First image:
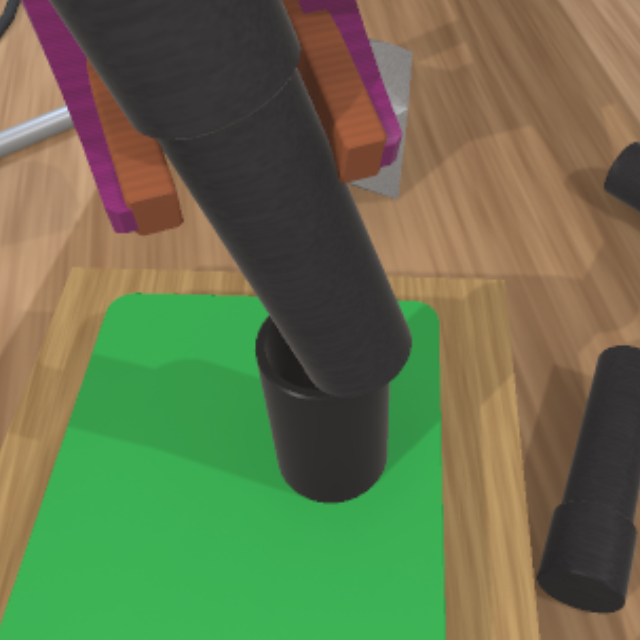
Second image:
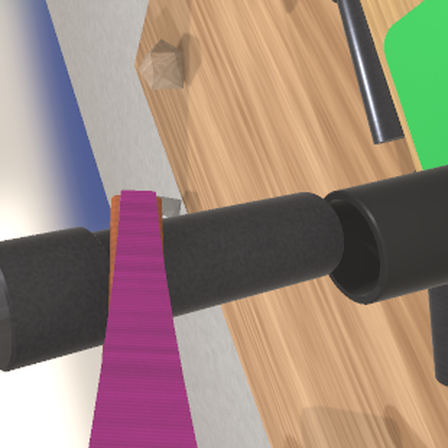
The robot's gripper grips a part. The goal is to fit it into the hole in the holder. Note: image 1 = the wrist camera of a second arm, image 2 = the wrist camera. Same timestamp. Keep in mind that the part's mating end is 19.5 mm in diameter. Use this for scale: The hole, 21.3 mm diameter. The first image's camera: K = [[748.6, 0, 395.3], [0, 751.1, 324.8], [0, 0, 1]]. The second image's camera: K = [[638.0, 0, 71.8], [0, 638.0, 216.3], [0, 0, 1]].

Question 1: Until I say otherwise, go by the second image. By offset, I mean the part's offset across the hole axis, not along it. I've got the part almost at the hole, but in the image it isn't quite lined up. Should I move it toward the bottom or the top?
bottom
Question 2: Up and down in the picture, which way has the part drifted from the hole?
Up
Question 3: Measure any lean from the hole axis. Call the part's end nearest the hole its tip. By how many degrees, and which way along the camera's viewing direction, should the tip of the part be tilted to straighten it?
17° toward the camera
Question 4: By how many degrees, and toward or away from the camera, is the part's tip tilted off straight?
17 degrees, away from the camera.
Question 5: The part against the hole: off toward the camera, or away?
away
